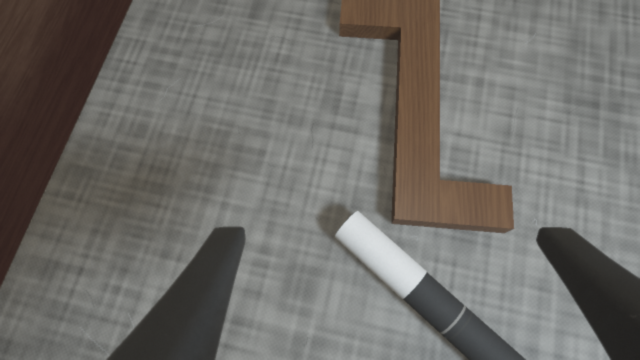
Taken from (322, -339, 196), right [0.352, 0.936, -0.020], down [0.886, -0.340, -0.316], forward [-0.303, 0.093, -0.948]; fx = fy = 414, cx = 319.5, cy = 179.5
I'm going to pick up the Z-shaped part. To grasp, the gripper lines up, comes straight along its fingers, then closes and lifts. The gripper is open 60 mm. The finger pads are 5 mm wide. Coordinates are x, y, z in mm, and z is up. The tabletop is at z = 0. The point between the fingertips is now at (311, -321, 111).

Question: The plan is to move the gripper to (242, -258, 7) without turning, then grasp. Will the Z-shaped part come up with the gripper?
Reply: Yes

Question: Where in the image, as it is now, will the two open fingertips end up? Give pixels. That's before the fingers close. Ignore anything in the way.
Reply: (360, 105) and (479, 104)

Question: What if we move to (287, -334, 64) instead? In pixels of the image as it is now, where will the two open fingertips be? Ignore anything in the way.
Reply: (212, 210) and (394, 210)

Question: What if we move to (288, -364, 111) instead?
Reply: (22, 206) and (301, 206)

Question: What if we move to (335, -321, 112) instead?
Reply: (282, 351) and (604, 354)

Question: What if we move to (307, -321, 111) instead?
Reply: (239, 217) and (527, 217)

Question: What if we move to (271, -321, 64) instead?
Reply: (237, 154) and (411, 154)

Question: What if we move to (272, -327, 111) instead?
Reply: (173, 91) and (430, 90)
